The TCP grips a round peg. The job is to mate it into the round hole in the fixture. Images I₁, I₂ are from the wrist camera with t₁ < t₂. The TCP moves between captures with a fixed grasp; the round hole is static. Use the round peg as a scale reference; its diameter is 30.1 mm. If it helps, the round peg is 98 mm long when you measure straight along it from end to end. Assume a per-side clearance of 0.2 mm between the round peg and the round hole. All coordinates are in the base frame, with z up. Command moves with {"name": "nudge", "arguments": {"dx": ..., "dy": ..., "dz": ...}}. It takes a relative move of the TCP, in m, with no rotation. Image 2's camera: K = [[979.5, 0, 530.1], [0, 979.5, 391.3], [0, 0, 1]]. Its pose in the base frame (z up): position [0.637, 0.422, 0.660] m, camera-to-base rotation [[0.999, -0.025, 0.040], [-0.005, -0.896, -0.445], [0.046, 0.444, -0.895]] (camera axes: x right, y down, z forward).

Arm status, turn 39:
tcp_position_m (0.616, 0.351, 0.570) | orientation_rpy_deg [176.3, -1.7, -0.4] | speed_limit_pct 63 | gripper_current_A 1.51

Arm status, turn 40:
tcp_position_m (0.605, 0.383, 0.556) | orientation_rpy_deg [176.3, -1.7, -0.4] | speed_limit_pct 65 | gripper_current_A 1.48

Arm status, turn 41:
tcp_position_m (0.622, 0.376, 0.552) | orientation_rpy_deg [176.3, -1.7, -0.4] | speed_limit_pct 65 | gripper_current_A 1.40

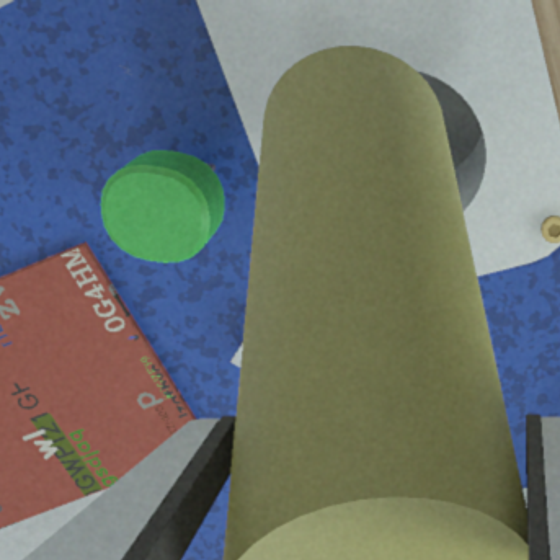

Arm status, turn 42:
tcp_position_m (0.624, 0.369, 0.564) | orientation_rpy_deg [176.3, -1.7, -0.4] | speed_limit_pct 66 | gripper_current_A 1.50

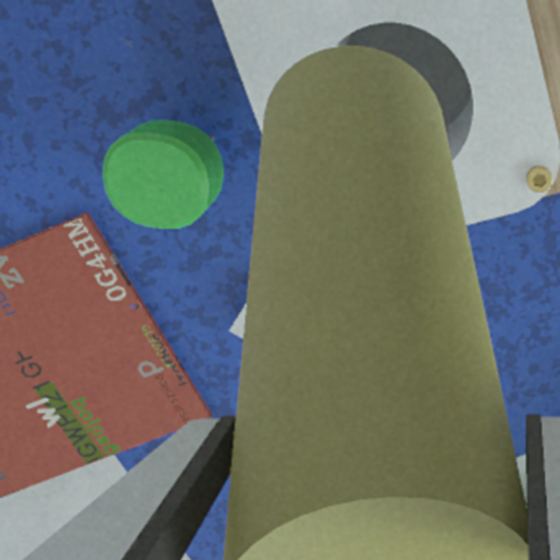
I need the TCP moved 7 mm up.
{"name": "nudge", "arguments": {"dx": 0.000, "dy": 0.000, "dz": 0.007}}
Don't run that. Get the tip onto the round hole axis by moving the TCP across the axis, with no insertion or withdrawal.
{"name": "nudge", "arguments": {"dx": 0.005, "dy": 0.000, "dz": 0.000}}
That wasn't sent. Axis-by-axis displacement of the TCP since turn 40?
(0.019, -0.014, 0.008)
